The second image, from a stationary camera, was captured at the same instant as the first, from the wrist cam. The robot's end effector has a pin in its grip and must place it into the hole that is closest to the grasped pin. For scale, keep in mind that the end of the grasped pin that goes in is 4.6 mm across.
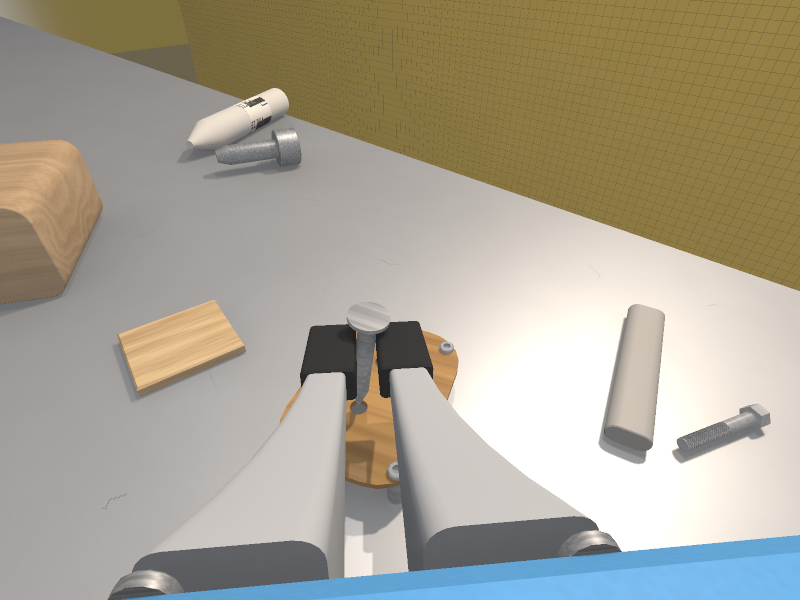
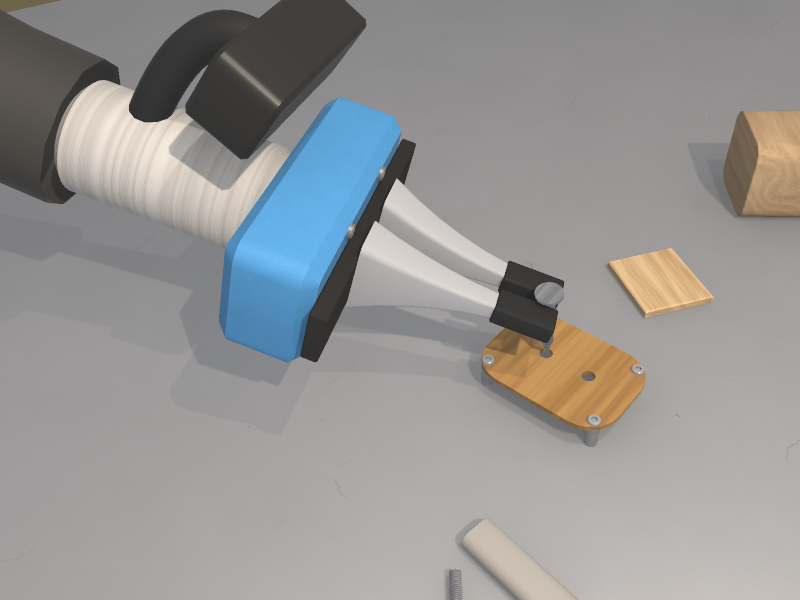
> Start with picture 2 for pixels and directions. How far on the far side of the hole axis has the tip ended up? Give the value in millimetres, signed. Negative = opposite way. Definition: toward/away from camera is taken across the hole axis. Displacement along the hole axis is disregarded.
0.0
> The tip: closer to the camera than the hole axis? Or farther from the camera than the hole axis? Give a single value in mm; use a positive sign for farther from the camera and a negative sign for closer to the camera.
0.0
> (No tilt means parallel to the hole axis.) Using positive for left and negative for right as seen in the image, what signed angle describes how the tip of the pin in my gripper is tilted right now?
-2°
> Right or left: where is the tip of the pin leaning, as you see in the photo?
right
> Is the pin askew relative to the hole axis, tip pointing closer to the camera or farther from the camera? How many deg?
Farther, 6°
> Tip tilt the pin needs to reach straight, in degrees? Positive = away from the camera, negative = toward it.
-6°
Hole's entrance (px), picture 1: [358, 407]
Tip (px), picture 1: [358, 404]
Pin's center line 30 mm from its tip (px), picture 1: [367, 325]
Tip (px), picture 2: [546, 351]
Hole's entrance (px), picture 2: [546, 353]
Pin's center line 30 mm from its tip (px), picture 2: [549, 298]
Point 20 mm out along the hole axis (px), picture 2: [550, 315]
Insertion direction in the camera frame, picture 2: [0.05, 0.73, 0.68]
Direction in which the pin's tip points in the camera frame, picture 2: [0.11, 0.66, 0.75]
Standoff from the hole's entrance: 1.1 mm
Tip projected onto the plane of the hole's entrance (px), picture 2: [546, 353]
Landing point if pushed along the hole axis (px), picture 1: [358, 406]
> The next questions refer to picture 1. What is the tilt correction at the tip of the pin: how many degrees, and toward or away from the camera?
2° toward the camera
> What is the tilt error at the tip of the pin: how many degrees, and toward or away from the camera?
2° away from the camera
